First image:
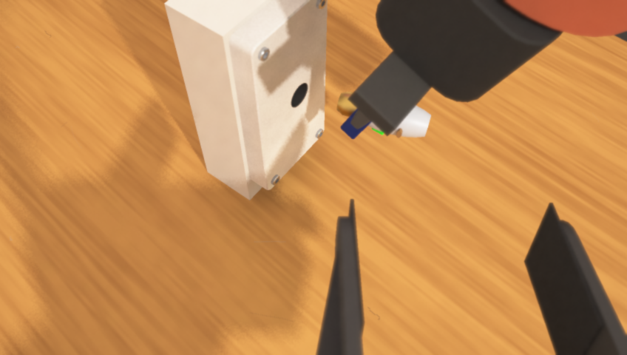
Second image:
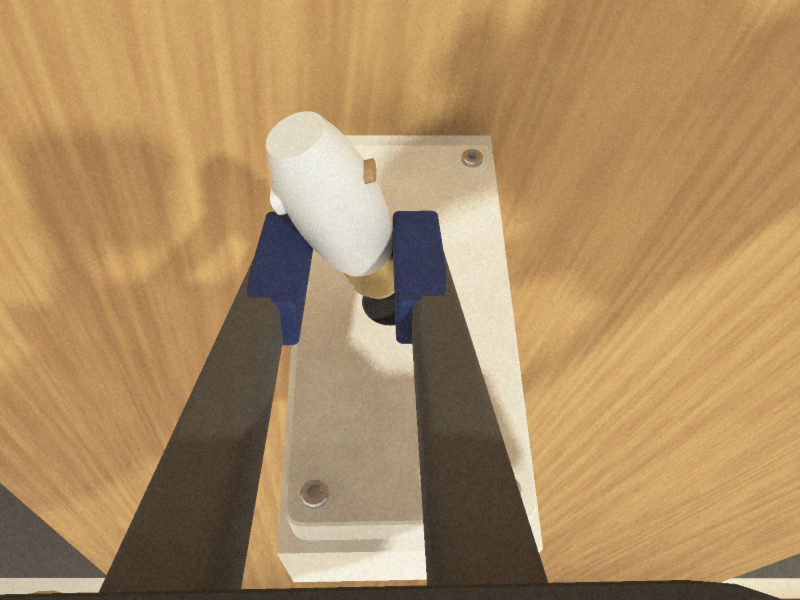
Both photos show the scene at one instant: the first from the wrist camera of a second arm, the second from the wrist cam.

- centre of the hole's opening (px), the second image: (390,301)
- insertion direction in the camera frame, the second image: [-0.02, 0.53, 0.85]
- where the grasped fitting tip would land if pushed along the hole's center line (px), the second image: (383,334)
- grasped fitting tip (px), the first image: (339,101)
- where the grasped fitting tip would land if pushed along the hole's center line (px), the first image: (301,80)
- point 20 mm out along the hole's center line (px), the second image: (390,245)
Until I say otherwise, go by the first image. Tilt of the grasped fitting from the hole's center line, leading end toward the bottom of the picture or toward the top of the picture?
down
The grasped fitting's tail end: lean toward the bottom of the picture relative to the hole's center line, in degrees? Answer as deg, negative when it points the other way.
-13.9
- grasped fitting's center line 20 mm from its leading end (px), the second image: (341,212)
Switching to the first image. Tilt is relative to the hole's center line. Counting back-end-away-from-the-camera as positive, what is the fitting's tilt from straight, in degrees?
13.3 degrees
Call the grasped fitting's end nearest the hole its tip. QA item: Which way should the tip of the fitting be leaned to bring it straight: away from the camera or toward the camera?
The tip should be leaned 13.3° away from the camera.
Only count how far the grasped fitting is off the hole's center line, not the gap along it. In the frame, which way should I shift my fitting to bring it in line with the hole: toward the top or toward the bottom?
bottom
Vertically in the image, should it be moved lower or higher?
Lower
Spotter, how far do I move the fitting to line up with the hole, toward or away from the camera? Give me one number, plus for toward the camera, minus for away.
-5.7 mm
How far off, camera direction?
5.7 mm too close to the camera.
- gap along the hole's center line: 19.6 mm
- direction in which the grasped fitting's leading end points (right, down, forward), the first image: [-0.95, -0.28, 0.14]
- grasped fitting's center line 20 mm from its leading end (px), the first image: (386,114)
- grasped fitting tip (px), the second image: (382,282)
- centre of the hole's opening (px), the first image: (299,95)
